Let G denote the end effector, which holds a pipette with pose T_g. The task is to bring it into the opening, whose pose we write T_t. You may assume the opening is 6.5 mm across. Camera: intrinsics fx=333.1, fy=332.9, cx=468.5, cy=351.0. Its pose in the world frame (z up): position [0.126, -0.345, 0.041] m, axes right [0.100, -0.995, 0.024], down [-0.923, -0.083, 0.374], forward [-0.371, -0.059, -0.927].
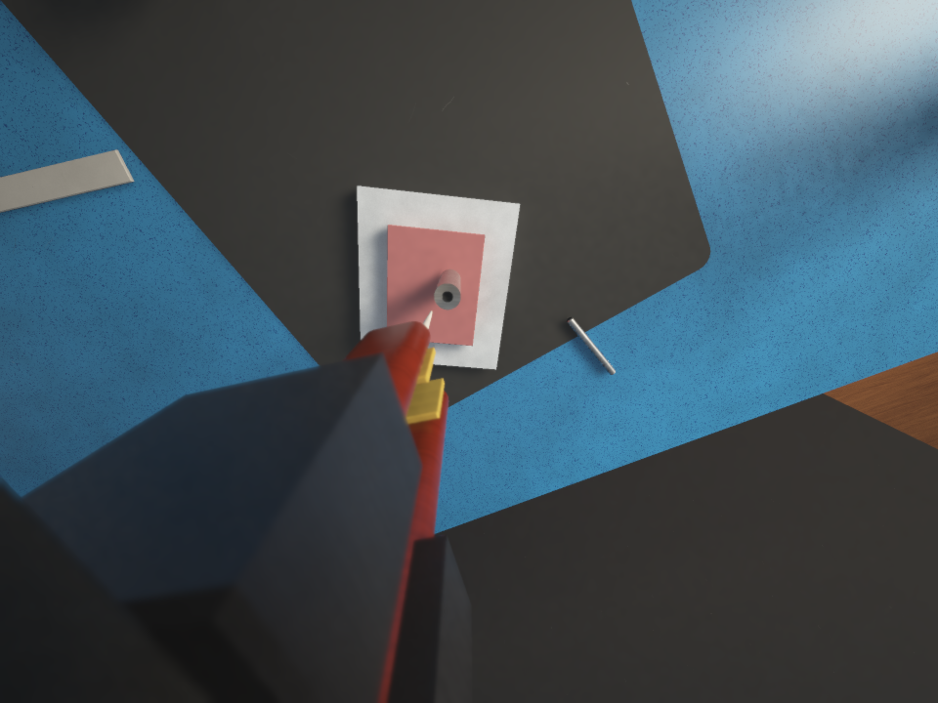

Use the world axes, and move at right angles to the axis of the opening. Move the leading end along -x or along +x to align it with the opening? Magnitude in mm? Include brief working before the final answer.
Move right ≈ 8.5 mm, along [0.10, -1.00, 0.00]
Move toward the bottom of the picture ≈ -5.6 mm, along [-1.00, -0.10, 0.00]
x: 8.5 × 0.1 + -5.6 × -1.0 = 6.4 mm
So: 6.4 mm +x
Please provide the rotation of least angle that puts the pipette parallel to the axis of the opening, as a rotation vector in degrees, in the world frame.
[2, 0, 0]
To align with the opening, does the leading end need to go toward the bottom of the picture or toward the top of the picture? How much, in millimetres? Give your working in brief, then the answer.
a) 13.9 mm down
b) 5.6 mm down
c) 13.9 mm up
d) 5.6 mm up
Leading end at [431, 311], opening at [447, 296]
Gap along the axis ≈ 11.7 mm
Pushed straight in, it lands at [433, 306]
Its miss has a component of 9.5 px toward the bottom of the picture
Scale that way ≈ 1.7 px/mm
Offset = 9.5 / 1.7 = 5.6 mm
So: d
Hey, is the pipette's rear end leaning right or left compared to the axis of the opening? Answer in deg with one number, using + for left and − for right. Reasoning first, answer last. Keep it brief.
Leading end at [431, 311]
20 mm back along its center line: [426, 322]
If it were straight, that would be at [428, 322]
The difference has a component of 1.3 px left
At about 2.04 px/mm, that's 1.3 / 2.04 = 0.6 mm
Its rear end leans asin(0.6 / 20) = 2° that way, so its leading end points right
So: 2
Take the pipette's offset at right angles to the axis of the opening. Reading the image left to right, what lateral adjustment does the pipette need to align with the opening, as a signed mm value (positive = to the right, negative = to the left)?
+8.5 mm
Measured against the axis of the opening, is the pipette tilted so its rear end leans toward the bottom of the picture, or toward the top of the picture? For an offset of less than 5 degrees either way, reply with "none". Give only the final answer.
none
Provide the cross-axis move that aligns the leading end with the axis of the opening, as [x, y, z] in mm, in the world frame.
[6.4, -7.9, 0.0]
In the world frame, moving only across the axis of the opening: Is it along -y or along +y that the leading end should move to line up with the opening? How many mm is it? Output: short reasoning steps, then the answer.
Move right ≈ 8.5 mm, along [0.10, -1.00, 0.00]
Move toward the bottom of the picture ≈ -5.6 mm, along [-1.00, -0.10, 0.00]
y: 8.5 × -1.0 + -5.6 × -0.1 = -7.9 mm
So: 7.9 mm -y
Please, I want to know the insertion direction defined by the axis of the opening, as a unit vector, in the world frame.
[0.00, 0.00, -1.00]
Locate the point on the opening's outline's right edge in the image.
[453, 296]
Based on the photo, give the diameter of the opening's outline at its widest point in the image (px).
11
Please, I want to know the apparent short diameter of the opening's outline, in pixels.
11
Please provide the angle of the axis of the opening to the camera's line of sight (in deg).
13
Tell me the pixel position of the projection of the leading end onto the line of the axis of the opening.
[446, 301]
